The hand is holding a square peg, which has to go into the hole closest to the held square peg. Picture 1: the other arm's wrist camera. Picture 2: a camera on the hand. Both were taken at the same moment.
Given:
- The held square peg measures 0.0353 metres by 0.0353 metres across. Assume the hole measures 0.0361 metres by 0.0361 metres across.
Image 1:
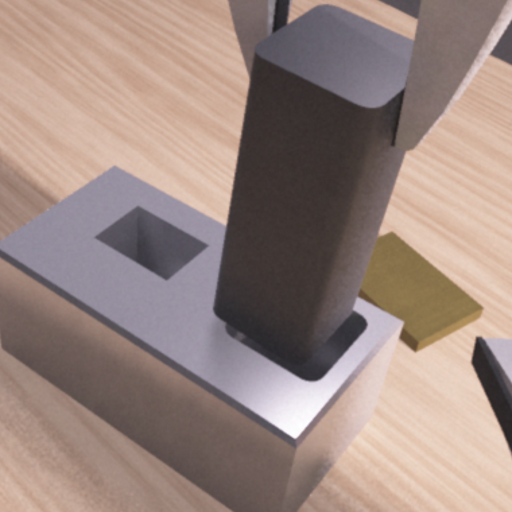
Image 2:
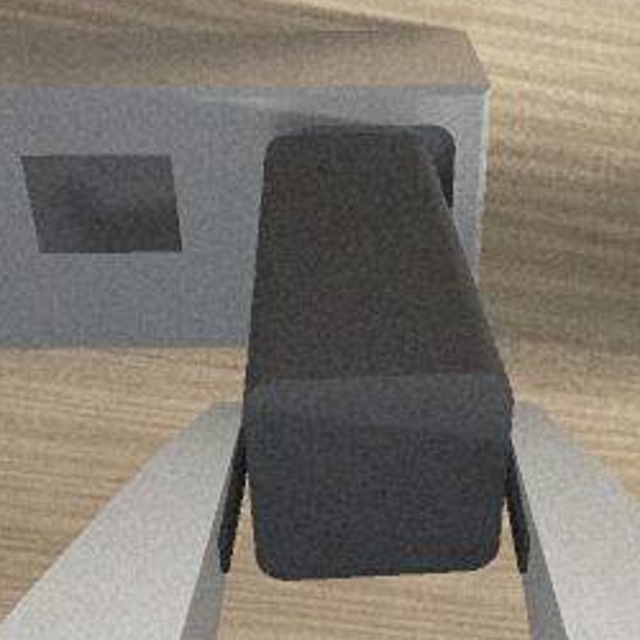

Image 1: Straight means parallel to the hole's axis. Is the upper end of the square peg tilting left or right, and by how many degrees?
Right, 2 degrees
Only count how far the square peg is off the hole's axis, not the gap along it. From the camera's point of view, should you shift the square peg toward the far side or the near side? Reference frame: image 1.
The near side
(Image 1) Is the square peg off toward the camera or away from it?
away
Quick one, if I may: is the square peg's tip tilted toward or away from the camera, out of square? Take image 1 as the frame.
Away
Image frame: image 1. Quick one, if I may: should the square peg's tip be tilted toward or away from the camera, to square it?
Toward
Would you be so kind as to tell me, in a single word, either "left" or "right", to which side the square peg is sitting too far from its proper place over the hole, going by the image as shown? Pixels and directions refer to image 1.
left
